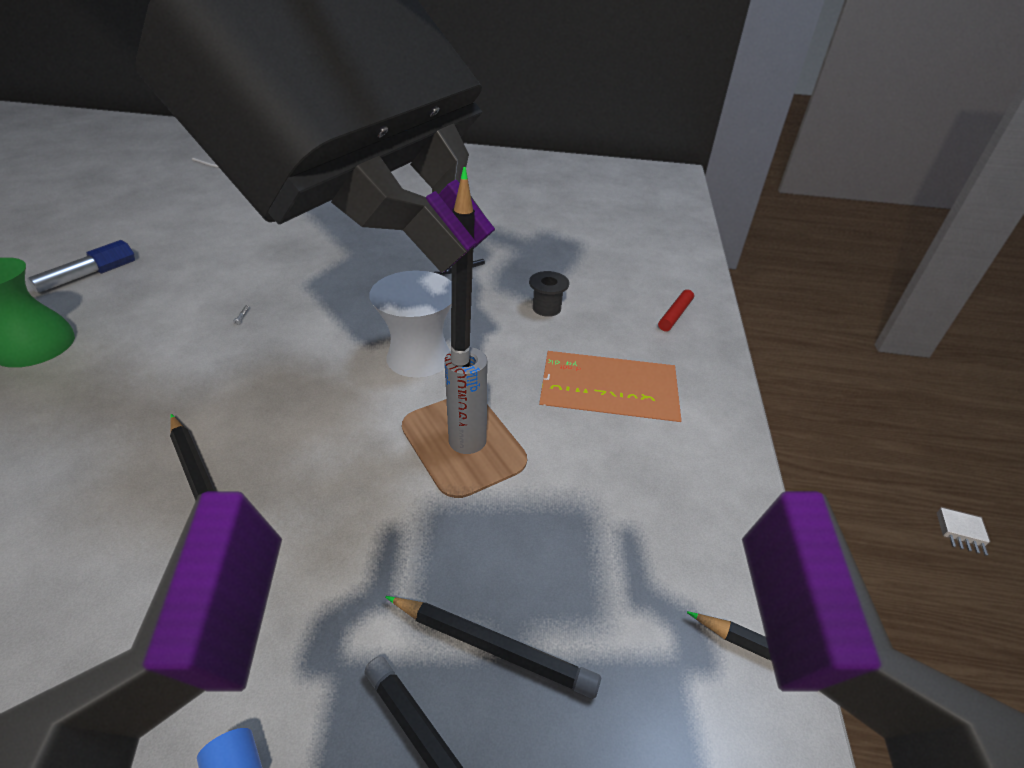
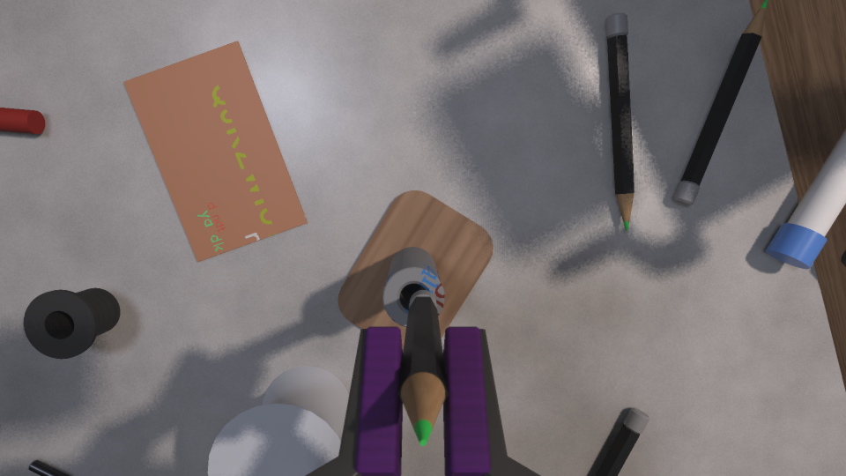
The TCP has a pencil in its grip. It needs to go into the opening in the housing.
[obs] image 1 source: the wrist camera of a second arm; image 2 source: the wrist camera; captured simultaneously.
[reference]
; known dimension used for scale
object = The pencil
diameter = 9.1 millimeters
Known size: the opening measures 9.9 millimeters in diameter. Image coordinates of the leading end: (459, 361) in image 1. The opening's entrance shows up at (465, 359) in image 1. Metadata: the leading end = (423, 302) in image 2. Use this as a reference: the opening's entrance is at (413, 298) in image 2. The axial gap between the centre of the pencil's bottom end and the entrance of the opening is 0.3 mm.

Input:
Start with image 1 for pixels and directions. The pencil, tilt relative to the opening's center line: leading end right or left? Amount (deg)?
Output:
2° left

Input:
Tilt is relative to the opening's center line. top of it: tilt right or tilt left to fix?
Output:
left

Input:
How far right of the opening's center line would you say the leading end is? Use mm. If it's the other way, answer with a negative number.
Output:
-3

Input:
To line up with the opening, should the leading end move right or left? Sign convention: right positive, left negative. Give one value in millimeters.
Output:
3

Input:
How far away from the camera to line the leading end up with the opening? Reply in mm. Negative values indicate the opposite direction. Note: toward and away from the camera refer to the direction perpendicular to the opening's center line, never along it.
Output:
2

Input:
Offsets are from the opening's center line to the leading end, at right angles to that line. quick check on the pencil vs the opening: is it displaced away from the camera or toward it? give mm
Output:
toward the camera, 2 mm

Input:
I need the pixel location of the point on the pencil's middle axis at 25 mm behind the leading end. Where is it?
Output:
(460, 319)

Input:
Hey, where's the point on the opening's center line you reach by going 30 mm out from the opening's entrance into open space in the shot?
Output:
(464, 308)

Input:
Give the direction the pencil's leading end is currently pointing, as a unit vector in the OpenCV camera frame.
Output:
[-0.08, 0.76, 0.65]

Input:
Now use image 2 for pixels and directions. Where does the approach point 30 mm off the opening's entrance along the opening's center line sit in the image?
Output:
(414, 322)

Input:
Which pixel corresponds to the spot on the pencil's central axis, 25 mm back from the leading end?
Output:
(423, 320)

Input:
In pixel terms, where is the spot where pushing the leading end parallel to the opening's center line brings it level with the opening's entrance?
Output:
(423, 302)

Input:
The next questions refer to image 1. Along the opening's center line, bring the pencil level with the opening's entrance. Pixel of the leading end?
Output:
(459, 361)
